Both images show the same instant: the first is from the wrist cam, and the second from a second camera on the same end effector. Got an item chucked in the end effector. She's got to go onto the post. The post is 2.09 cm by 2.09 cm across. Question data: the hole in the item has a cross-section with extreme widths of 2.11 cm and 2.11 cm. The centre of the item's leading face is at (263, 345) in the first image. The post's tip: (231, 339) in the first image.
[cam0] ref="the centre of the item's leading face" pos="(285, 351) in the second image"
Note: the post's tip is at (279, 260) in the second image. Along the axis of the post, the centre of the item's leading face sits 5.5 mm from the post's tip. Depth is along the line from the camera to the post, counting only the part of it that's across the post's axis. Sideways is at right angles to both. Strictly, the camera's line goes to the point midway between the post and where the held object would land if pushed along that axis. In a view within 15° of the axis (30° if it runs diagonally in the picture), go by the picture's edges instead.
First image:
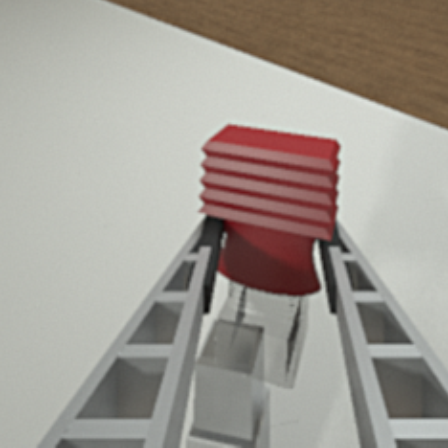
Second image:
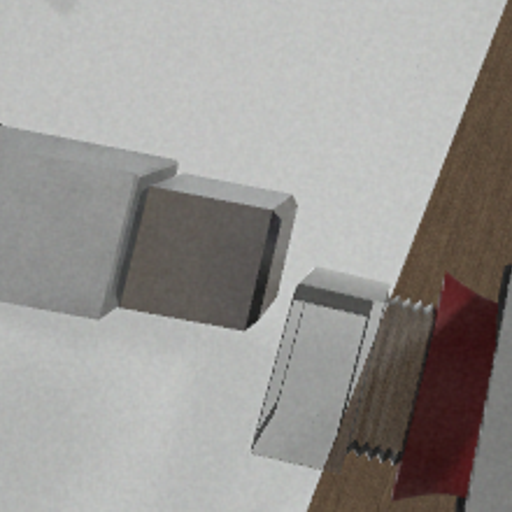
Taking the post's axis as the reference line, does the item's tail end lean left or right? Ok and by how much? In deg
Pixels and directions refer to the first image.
right, 2 deg
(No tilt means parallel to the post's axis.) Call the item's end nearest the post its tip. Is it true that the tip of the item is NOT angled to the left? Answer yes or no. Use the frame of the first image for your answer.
no
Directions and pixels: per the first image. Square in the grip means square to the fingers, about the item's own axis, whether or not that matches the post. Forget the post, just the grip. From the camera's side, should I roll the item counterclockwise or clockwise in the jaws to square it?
counterclockwise
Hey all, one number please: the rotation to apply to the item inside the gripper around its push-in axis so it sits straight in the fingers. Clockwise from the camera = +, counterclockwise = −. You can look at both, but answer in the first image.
-16°
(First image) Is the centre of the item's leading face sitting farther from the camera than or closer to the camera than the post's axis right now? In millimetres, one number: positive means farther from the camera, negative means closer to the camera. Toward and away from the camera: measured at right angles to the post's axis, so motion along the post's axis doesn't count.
-10
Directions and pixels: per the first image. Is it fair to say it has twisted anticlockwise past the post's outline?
No
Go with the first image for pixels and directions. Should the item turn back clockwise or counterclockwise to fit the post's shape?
counterclockwise
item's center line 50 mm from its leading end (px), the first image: (270, 201)
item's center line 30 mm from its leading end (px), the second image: (450, 390)
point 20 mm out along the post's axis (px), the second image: (385, 280)
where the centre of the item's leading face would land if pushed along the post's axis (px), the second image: (254, 345)
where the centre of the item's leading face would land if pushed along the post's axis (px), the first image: (263, 361)
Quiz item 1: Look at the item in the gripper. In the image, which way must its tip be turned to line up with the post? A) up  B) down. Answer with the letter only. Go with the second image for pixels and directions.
B
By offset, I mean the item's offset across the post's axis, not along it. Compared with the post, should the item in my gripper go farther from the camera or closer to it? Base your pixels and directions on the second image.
It should go farther from the camera.
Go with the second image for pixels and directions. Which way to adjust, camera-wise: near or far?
Far.
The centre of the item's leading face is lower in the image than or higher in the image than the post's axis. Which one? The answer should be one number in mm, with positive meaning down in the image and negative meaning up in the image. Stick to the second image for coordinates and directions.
15
